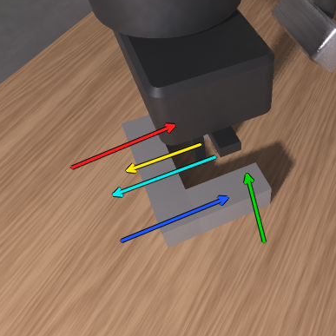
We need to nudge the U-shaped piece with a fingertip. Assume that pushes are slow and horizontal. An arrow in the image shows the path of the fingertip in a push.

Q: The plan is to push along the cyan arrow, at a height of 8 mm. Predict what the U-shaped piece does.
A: It slides along with almost no turn.
